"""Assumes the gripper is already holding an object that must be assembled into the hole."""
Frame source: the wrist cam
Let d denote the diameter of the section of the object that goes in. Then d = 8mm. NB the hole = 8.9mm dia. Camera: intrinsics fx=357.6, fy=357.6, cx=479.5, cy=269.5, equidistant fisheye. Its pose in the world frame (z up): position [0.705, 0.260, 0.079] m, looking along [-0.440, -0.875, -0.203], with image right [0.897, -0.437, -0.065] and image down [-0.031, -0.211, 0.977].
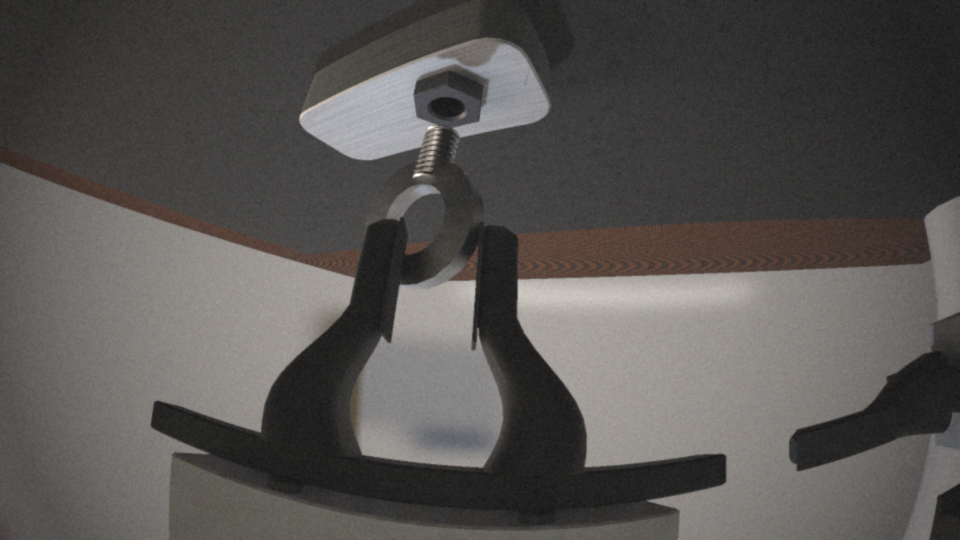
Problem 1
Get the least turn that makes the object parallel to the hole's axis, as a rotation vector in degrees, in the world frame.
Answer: [1, 8, 0]
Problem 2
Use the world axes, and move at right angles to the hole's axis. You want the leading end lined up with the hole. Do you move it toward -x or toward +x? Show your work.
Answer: Move to the right ≈ 0.2 mm, along [0.82, -0.58, 0.00]
Move away from the viewer ≈ 6.4 mm, along [-0.58, -0.82, 0.00]
x: 0.2 × 0.82 + 6.4 × -0.58 = -3.5 mm
Answer: -x
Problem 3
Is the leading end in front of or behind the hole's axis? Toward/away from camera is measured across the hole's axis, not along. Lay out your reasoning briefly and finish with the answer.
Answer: Leading end at (443, 133), hole at (447, 109)
Gap along the axis ≈ 11.7 mm
Pushed straight in, it lands at (448, 93)
Its miss has a component of 15.6 px toward the viewer
Scale that way ≈ 2.42 px/mm
Offset = 15.6 / 2.42 = 6.4 mm
Answer: In front
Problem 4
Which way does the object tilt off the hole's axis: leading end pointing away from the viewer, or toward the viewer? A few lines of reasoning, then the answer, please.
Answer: If it were straight, the object would be seen about 57° from end-on
It's seen about 61° from end-on
Its tail end leans 61 - 57 = 4° away from the viewer, so its leading end points toward the viewer
Answer: Toward
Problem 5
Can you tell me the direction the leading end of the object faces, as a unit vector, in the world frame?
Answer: [0.14, -0.01, -0.99]
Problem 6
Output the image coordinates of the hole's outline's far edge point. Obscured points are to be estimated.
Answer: (446, 119)
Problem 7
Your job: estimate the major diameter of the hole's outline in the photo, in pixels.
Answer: 35 px
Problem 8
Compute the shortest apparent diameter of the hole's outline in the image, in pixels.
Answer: 20 px
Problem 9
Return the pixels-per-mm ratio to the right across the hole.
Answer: 3.9
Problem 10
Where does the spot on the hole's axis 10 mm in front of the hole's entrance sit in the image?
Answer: (443, 141)
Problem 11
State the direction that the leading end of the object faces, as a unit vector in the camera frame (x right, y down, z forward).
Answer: [0.20, -0.97, 0.15]
